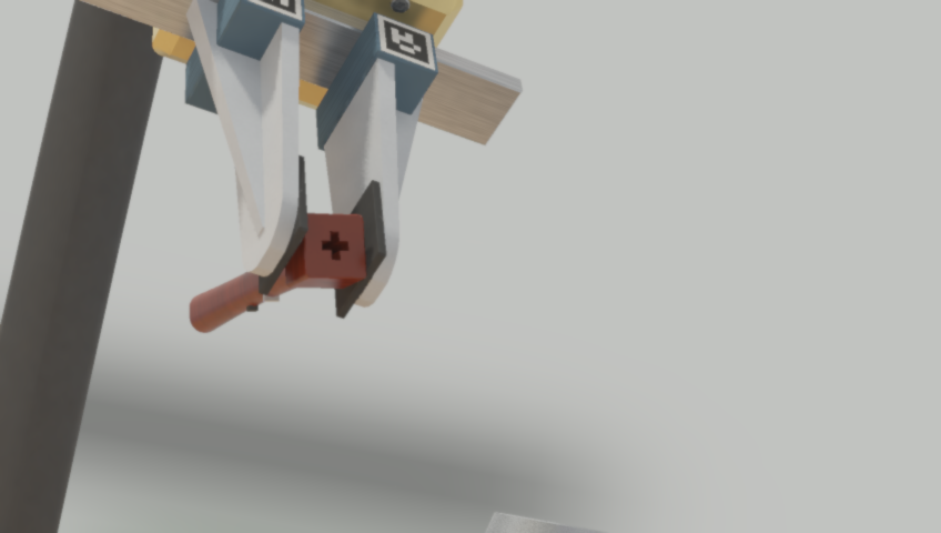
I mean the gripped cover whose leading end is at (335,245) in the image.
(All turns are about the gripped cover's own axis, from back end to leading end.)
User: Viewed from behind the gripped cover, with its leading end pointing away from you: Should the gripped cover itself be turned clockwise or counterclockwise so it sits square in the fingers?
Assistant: Counterclockwise
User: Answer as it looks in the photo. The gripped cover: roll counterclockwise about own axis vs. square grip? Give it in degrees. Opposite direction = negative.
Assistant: 15.8
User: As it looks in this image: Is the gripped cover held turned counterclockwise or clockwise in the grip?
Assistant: Counterclockwise
